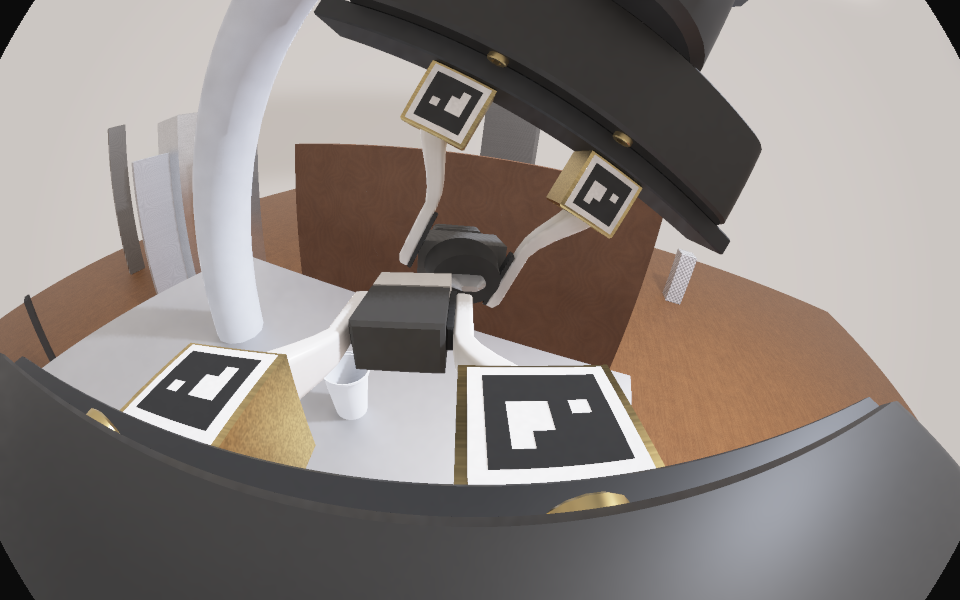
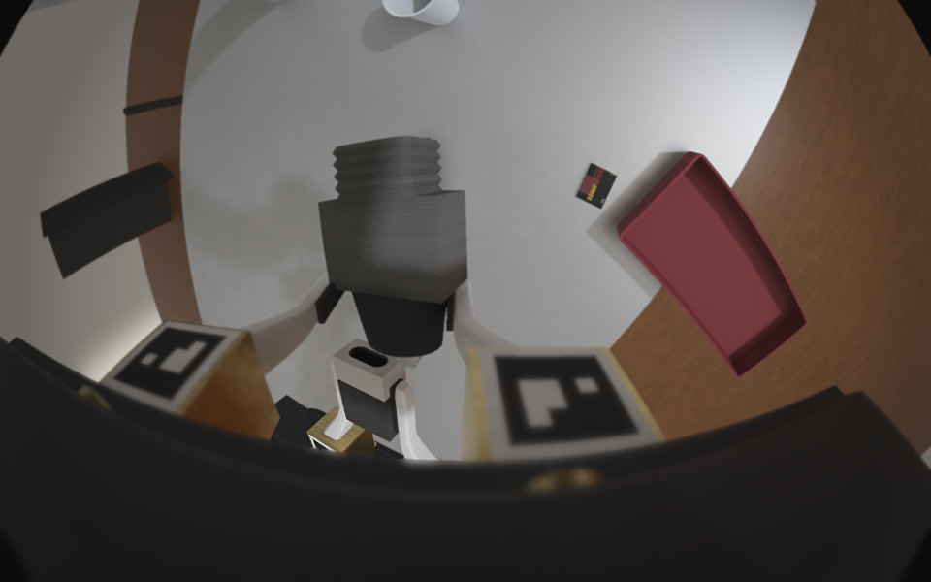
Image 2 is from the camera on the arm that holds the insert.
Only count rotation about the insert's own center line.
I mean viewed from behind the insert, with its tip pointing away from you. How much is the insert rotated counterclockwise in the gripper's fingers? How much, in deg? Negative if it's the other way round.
-22
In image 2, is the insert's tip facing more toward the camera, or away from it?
away
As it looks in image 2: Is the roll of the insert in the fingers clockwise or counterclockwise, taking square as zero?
clockwise
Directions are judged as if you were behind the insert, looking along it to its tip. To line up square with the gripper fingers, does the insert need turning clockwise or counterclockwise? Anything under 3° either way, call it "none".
counterclockwise
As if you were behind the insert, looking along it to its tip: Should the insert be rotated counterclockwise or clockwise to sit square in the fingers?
counterclockwise
